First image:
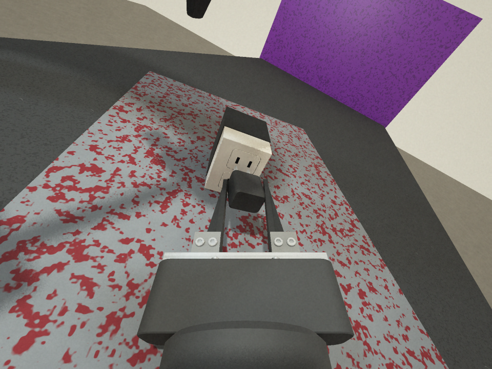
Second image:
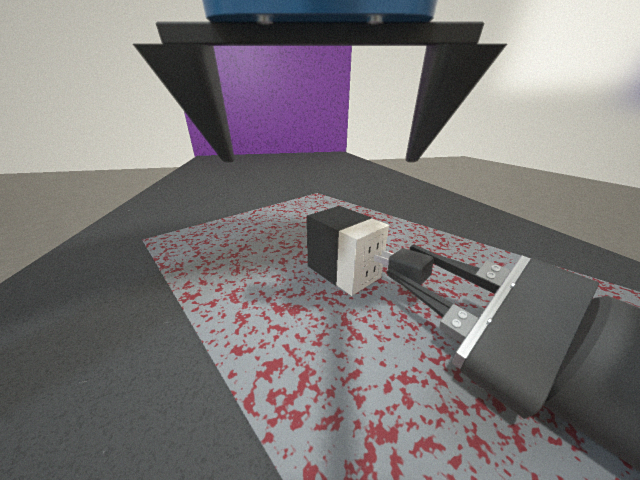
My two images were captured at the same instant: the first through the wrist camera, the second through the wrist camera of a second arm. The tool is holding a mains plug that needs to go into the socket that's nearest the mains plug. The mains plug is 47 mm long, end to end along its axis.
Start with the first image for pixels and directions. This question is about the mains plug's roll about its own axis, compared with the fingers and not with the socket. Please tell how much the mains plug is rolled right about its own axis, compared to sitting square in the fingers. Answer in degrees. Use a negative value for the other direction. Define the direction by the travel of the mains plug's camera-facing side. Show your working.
Across its leading end, its midline runs from (234, 168) to (247, 172)
Square in the fingers, that would run from (233, 170) to (248, 169)
So it's rolled about 23° right
Final answer: 23
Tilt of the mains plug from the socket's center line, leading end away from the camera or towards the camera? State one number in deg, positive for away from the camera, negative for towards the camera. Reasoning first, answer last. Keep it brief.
Leading end at (241, 170)
30 mm back along its center line: (244, 189)
If it were straight, that would be at (241, 191)
The difference has a component of 1.7 px towards the camera
At about 0.88 px/mm, that's 1.7 / 0.88 = 1.9 mm
Its tail end leans asin(1.9 / 30) = 4° that way, so its leading end points away from the camera
Final answer: 4
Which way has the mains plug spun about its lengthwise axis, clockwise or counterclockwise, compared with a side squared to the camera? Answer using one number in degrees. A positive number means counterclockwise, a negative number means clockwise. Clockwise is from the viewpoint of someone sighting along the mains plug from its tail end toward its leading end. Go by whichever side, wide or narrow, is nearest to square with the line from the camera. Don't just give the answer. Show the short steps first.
Across its leading end, its midline runs from (234, 168) to (247, 172)
Square to the camera, that would run from (233, 171) to (248, 168)
So it's rolled about 32° clockwise
Final answer: -32
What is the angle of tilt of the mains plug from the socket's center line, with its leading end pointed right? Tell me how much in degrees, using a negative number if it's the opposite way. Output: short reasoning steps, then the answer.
Leading end at (241, 170)
30 mm back along its center line: (244, 189)
If it were straight, that would be at (241, 191)
The difference has a component of 3.8 px right
At about 1.18 px/mm, that's 3.8 / 1.18 = 3.2 mm
Its tail end leans asin(3.2 / 30) = 6° that way, so its leading end points left
Final answer: -6
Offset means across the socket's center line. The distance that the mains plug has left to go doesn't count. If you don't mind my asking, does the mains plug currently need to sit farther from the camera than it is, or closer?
closer
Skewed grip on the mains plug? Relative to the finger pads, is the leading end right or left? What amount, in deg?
7 deg left
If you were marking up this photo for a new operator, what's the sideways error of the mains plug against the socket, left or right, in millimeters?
Left, 2.5 mm
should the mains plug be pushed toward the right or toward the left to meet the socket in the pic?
toward the right
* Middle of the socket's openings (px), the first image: (243, 162)
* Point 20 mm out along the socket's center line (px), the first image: (243, 175)
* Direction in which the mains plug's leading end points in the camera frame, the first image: [-0.13, -0.60, 0.79]
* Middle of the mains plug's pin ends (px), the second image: (378, 255)
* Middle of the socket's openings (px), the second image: (373, 248)
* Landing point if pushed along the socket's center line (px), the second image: (372, 252)
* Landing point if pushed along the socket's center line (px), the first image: (241, 166)
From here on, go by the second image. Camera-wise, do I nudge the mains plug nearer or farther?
nearer
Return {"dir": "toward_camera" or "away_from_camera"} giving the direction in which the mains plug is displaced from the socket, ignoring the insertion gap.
{"dir": "away_from_camera"}
